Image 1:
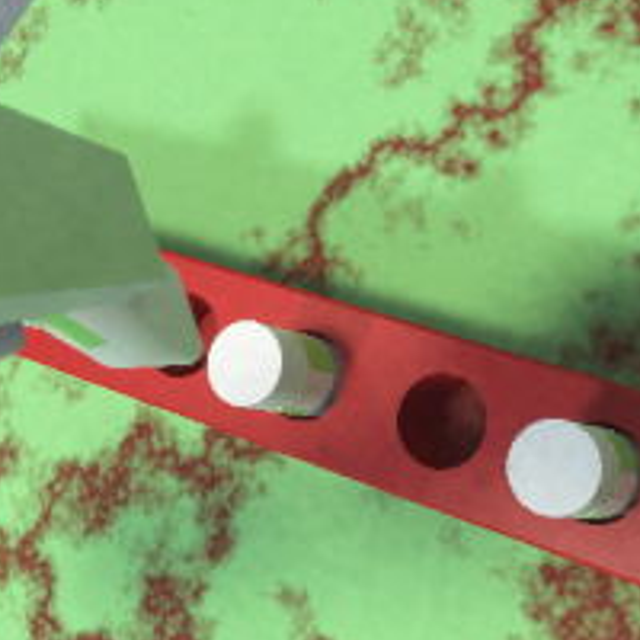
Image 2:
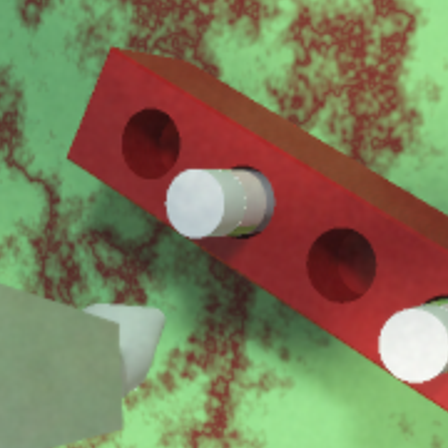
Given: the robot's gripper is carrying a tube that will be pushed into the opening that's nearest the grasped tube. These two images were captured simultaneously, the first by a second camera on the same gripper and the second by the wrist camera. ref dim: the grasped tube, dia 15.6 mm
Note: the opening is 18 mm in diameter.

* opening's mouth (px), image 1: [441, 421]
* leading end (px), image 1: [190, 350]
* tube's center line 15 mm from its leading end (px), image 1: [128, 308]
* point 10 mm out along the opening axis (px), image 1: [419, 417]
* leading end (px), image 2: [156, 318]
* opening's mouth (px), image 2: [340, 265]
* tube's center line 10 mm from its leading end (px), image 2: [124, 339]
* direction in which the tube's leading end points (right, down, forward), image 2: [0.50, -0.41, 0.76]
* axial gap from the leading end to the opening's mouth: 84.2 mm
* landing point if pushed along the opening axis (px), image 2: [344, 283]
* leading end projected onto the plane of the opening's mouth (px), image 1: [432, 400]

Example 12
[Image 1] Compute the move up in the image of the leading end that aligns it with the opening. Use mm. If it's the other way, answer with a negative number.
-3.6

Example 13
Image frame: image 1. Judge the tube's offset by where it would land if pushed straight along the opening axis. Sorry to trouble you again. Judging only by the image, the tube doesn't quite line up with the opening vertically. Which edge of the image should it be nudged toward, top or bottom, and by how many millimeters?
Bottom, 3.6 mm

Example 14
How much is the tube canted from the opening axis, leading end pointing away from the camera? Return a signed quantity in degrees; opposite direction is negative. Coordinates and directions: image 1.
-4

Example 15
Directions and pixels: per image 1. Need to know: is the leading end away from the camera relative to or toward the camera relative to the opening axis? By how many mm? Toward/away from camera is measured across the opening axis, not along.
away, 2.4 mm

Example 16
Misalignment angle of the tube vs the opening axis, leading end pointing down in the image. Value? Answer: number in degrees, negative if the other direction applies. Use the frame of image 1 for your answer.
14

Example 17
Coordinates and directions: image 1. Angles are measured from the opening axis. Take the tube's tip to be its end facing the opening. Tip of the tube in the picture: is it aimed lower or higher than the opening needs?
lower

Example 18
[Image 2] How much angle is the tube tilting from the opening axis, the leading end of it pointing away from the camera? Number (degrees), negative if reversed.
-4

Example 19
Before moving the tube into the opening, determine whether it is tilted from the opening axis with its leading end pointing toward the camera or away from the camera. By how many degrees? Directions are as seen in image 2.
toward, 4°
